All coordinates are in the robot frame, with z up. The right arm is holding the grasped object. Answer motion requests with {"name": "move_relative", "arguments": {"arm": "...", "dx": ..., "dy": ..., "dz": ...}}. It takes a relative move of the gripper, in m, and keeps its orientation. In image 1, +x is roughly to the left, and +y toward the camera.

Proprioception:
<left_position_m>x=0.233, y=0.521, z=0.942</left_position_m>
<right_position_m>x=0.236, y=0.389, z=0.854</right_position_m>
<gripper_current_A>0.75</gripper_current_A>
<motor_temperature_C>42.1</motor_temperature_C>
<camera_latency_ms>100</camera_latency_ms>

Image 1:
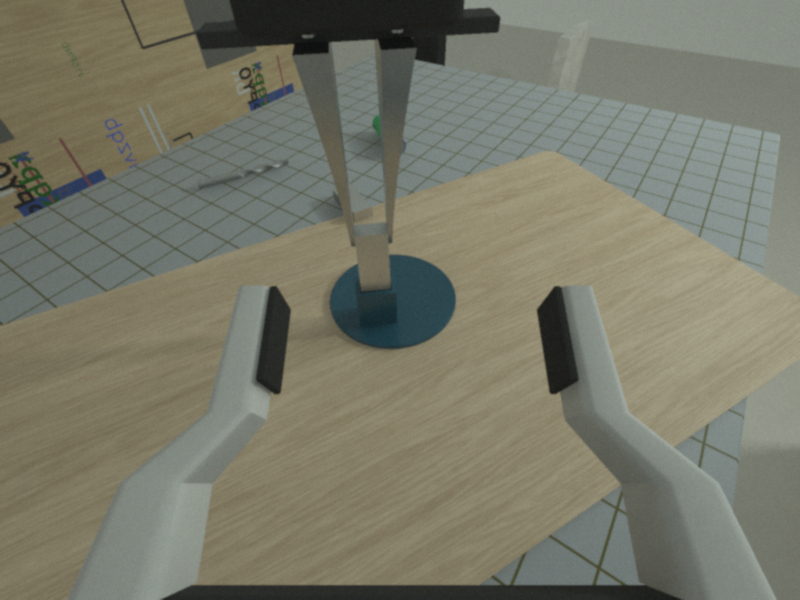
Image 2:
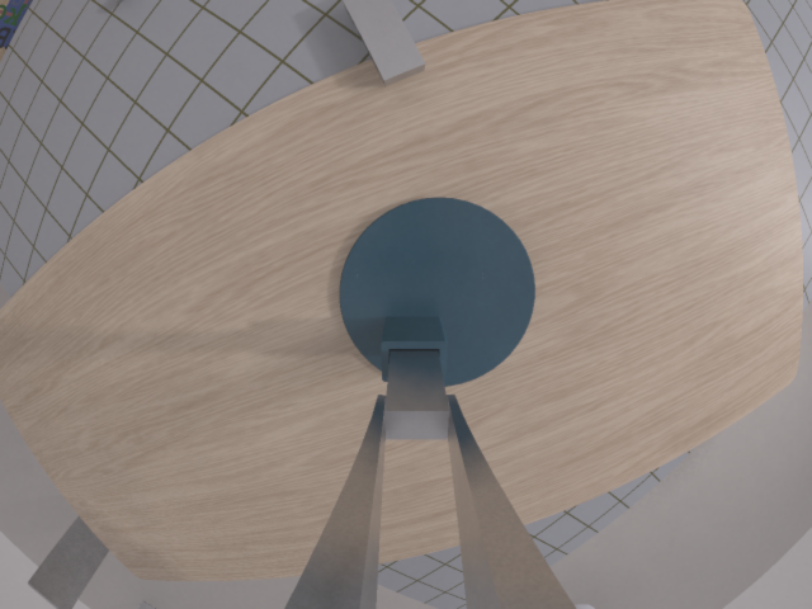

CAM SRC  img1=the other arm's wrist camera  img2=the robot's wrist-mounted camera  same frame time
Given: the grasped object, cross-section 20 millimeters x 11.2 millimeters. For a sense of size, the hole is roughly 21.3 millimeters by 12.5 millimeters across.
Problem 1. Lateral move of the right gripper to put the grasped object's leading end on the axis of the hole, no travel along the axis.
{"name": "move_relative", "arguments": {"arm": "right", "dx": 0.000, "dy": 0.000, "dz": 0.000}}
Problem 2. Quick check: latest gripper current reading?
0.75 A
